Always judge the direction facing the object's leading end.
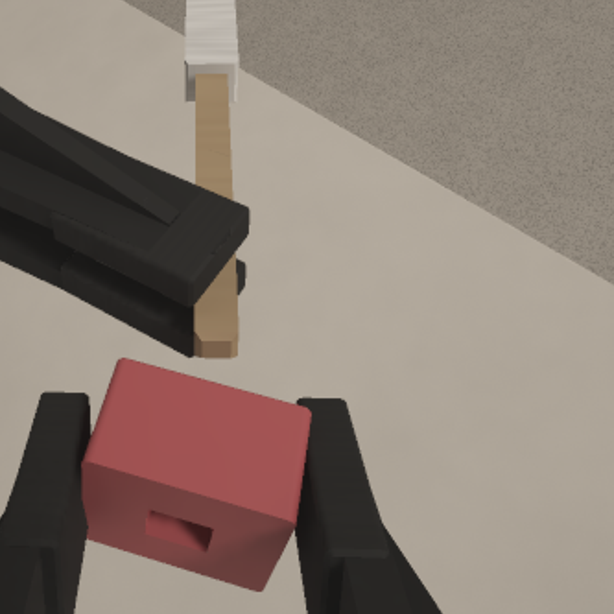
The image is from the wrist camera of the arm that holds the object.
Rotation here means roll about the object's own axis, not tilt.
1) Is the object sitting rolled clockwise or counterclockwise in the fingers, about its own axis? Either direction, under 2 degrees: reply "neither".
counterclockwise
